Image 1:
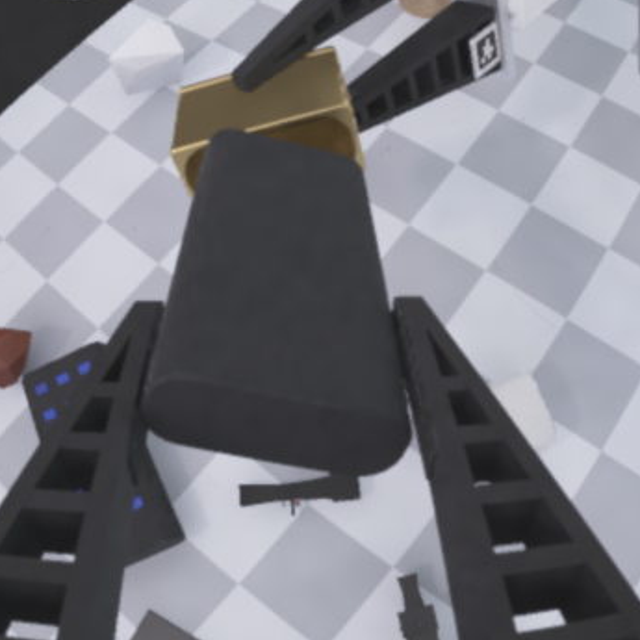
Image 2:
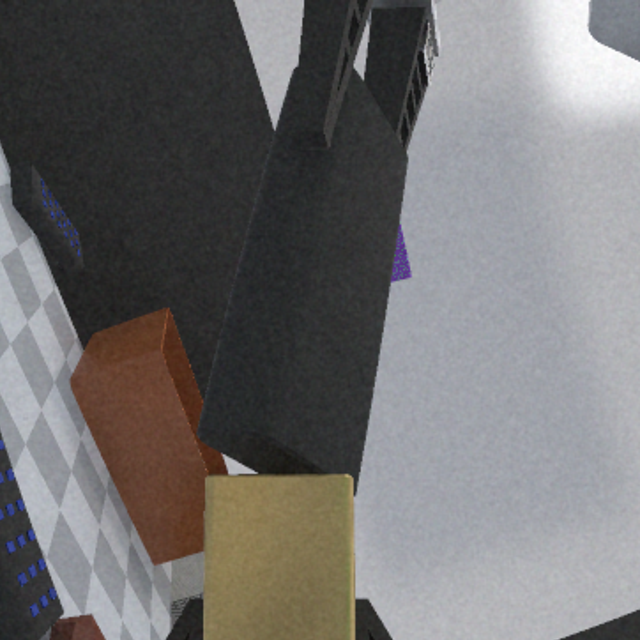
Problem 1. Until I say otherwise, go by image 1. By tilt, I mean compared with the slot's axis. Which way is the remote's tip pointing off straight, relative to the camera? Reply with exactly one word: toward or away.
away

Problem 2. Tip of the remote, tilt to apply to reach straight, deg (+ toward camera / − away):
11°

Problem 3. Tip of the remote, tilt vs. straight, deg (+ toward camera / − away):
-11°

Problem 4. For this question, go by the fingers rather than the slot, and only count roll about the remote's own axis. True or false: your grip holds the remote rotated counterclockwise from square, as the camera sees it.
False

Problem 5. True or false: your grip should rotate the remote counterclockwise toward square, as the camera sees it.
True

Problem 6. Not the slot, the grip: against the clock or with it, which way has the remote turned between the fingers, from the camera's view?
with

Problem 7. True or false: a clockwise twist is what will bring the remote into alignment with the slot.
False

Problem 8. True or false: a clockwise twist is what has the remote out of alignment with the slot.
True

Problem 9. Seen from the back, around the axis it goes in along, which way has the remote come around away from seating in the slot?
Clockwise

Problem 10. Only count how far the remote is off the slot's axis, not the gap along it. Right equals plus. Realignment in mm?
-3.6 mm

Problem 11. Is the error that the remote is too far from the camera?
No

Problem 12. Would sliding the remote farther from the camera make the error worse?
No

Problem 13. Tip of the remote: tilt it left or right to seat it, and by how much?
Left by 3°
